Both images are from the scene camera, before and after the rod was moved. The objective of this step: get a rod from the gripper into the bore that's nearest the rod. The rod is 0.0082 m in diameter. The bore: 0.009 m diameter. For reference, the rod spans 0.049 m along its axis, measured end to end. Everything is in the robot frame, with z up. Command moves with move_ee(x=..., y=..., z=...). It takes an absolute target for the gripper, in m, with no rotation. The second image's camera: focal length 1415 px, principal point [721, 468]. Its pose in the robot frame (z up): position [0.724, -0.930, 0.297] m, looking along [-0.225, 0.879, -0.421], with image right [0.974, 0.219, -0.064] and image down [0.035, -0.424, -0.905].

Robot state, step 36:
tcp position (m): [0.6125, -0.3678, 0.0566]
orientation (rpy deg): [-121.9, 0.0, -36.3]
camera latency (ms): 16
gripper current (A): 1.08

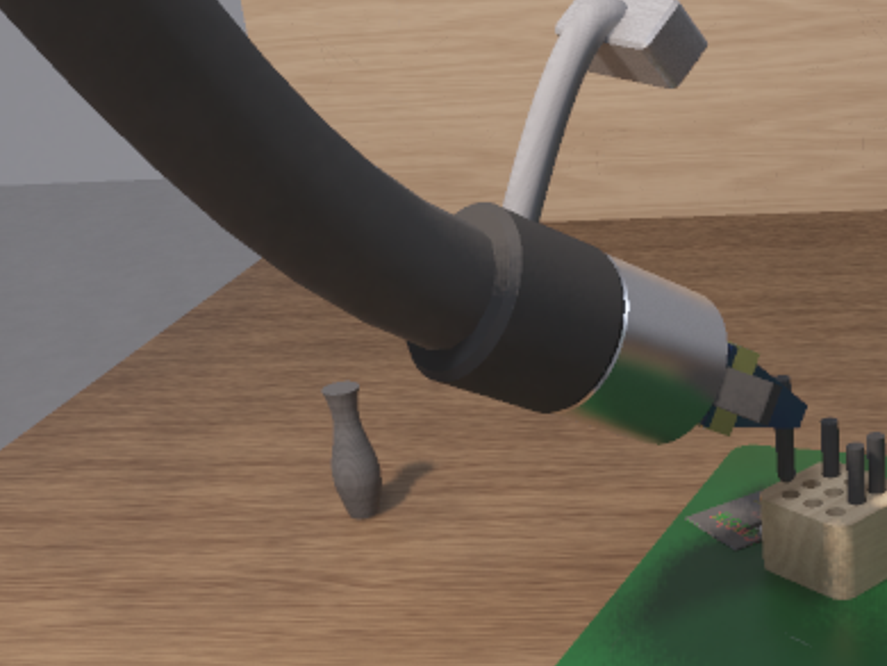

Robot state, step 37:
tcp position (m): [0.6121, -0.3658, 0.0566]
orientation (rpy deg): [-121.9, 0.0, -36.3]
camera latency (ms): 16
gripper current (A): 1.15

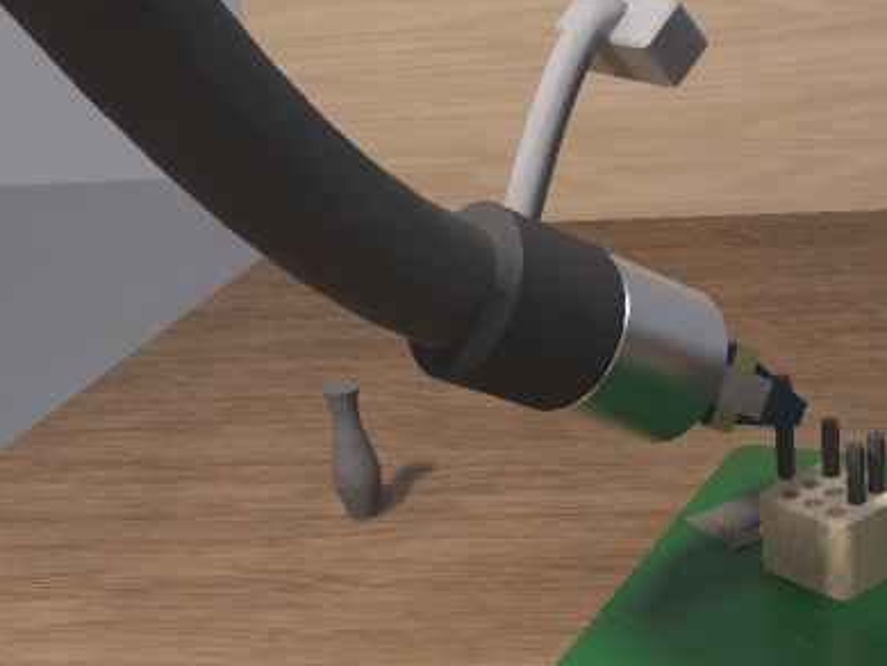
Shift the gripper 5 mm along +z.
move_ee(x=0.6121, y=-0.3658, z=0.0616)
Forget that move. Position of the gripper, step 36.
[0.6125, -0.3678, 0.0566]
